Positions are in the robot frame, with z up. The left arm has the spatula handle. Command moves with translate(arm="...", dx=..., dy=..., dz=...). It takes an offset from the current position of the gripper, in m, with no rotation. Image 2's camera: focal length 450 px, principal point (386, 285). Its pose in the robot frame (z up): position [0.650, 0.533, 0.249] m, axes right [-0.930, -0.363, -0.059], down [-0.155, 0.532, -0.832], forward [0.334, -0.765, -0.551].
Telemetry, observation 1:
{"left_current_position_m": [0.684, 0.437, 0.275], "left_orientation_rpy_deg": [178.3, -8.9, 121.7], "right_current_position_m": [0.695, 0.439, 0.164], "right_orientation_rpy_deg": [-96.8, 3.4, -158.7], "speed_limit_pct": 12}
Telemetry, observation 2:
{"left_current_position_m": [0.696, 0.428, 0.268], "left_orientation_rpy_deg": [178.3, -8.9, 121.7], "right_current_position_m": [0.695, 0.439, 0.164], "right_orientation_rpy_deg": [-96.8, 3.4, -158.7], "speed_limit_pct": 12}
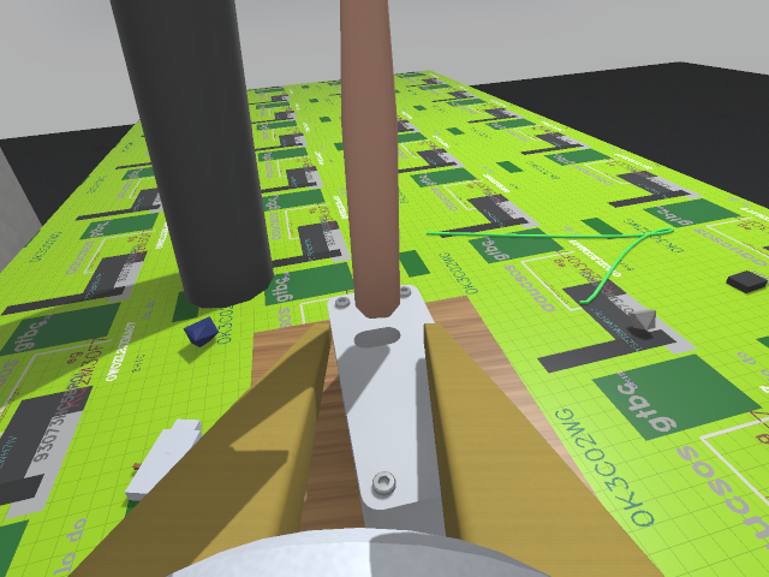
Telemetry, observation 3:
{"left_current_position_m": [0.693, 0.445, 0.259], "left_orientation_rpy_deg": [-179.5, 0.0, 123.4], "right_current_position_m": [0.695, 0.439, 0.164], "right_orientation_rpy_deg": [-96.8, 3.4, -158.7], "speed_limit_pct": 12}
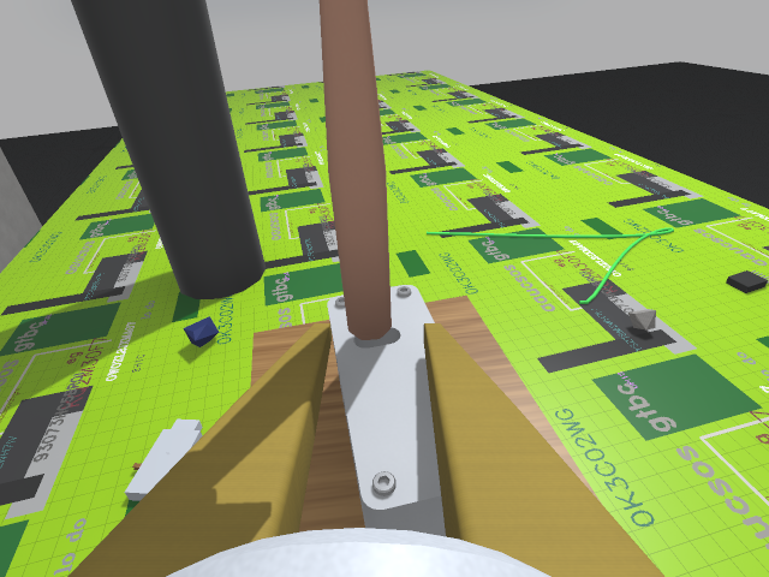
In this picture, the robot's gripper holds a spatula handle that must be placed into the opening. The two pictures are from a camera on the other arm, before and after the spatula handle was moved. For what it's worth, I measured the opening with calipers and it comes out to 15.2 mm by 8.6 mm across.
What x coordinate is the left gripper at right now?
0.693 m
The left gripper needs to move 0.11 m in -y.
translate(arm="left", dx=0.000, dy=-0.110, dz=0.000)
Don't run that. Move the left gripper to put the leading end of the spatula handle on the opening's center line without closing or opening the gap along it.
translate(arm="left", dx=-0.002, dy=0.000, dz=0.000)
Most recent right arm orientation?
[-96.8, 3.4, -158.7]
